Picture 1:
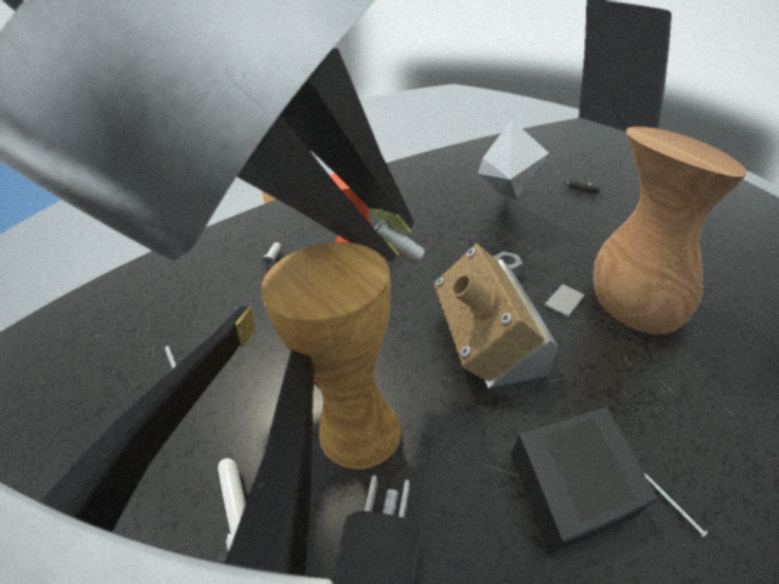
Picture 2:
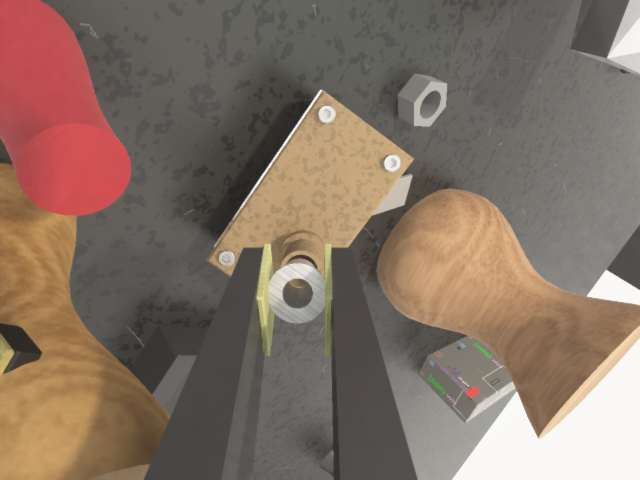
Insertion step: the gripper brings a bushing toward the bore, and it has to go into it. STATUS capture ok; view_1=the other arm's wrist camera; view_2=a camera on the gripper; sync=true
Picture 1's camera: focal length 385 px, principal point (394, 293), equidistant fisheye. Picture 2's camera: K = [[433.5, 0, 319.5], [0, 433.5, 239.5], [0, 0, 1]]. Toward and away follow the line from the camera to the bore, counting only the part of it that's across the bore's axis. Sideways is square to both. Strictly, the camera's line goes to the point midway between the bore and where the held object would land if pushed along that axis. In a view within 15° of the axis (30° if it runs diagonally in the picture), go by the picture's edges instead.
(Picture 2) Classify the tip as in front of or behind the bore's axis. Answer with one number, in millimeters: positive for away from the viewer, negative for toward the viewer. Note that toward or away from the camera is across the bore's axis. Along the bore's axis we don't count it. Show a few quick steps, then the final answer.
Picture 2: tip at (299, 276), bore at (301, 270)
Picture 1: tip at (418, 256), bore at (460, 284)
Let g be the gap along the axis, d the offset away from picture 2's camera, and s the offset to the right in picture 2
s ≈ -0.2 mm
In picture 2 it looks 1.2 mm out along the axis: 0.28 g + 0.96 d = 1.2
In picture 1 it looks 23.2 mm out along the axis: 0.8 g - 0.59 d + 0.08 s = 23.2
Solving: g = 24.6 mm, d = -5.9 mm
So: -5.9

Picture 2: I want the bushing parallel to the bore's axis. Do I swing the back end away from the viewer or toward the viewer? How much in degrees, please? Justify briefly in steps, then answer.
If it were straight, the bushing would be seen about 17° from end-on
It's seen about 8° from end-on
Its back end leans 17 - 8 = 9° toward the viewer, so its tip points away from the viewer
So: away, 9°
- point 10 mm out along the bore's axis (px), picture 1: (446, 274)
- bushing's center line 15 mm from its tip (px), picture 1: (392, 238)
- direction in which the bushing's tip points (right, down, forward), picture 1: [0.79, 0.51, 0.35]
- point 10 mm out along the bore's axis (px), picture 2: (299, 281)
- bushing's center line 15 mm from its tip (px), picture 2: (298, 286)
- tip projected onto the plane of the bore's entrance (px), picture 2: (303, 251)
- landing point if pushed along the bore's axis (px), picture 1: (453, 282)

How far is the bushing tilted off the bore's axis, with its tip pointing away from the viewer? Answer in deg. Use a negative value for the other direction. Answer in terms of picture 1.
-9

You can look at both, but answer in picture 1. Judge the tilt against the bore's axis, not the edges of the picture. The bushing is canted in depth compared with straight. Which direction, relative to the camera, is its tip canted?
Toward the camera
